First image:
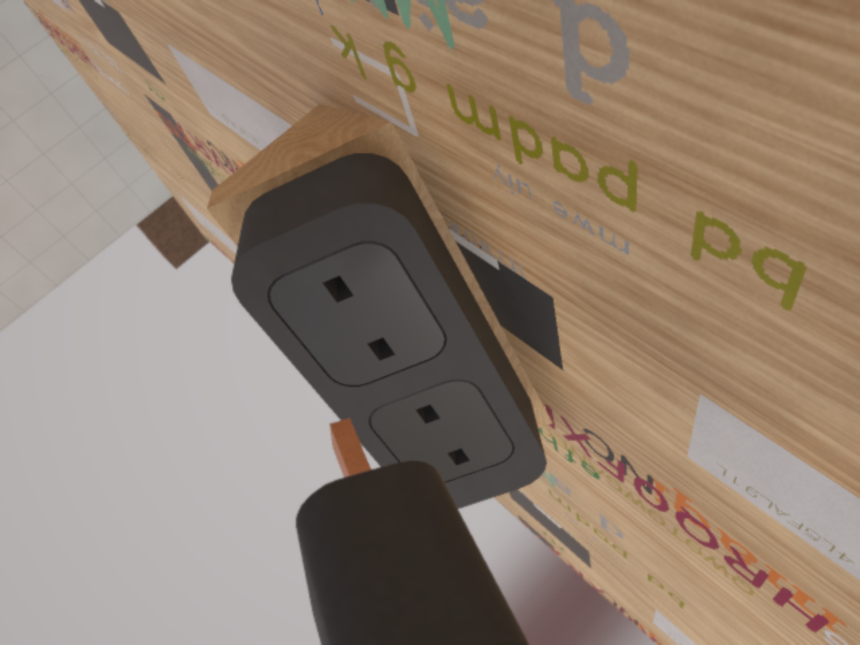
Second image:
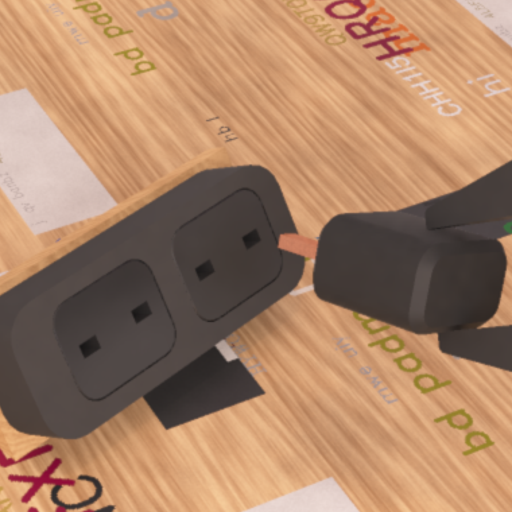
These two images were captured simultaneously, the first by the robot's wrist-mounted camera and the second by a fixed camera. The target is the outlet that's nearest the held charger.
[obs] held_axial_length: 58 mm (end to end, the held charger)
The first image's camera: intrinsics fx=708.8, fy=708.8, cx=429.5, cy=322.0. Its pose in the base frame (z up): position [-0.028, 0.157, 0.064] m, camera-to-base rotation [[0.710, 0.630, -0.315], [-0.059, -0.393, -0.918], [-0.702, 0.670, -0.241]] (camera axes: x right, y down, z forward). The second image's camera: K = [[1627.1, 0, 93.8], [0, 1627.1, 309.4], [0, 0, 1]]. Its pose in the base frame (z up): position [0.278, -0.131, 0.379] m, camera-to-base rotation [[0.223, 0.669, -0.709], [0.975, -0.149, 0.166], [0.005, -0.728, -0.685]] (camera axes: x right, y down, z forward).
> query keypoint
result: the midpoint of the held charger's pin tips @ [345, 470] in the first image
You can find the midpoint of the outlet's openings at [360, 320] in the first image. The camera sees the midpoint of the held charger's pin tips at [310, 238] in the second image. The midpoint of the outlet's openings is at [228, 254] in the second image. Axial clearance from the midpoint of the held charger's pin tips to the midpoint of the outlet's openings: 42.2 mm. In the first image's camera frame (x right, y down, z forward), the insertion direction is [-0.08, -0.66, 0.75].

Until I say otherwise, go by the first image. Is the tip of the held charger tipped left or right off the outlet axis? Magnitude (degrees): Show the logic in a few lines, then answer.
Tip at [345, 470]
30 mm back along its center line: [392, 594]
If it were straight, that would be at [344, 614]
The difference has a component of 48.0 px right
At about 5.93 px/mm, that's 48.0 / 5.93 = 8.1 mm
Its rear end leans asin(8.1 / 30) = 16° that way, so its tip points left
Answer: left, 16°

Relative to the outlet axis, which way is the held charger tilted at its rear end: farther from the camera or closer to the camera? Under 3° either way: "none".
closer

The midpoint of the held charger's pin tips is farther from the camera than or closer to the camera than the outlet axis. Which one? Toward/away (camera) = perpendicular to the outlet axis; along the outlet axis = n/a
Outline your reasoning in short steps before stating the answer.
The first image: tip at [345, 470], outlet at [360, 320]
The second image: tip at [310, 238], outlet at [228, 254]
Let g be the gap along the axis, d the offset away from the first image's camera, and s the offset to the right in the first image
s ≈ -3.5 mm
In the first image it looks 30.3 mm out along the axis: 0.66 g + 0.75 d + 0.01 s = 30.3
In the second image it looks 24.4 mm out along the axis: 0.64 g - 0.77 d - 0.04 s = 24.4
Solving: g = 42.0 mm, d = 3.4 mm
Answer: farther

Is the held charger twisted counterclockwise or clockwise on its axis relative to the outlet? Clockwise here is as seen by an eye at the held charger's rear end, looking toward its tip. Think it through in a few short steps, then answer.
Across its tip, its midline runs from [335, 473] to [354, 468]
Matched to the outlet, that would run from [336, 476] to [353, 465]
So it's rolled about 25° clockwise
Answer: clockwise

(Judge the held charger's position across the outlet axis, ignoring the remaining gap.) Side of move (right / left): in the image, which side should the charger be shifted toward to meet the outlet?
Right

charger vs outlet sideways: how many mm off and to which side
3.5 mm, left
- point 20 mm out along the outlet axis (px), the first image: [361, 379]
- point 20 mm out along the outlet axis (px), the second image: [269, 252]
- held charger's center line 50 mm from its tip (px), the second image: [444, 282]
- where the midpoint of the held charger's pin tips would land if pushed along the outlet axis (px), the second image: [220, 243]
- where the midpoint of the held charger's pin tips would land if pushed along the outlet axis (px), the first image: [346, 331]

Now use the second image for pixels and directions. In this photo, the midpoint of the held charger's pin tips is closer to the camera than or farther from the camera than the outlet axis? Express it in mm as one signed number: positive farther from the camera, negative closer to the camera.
-3.3
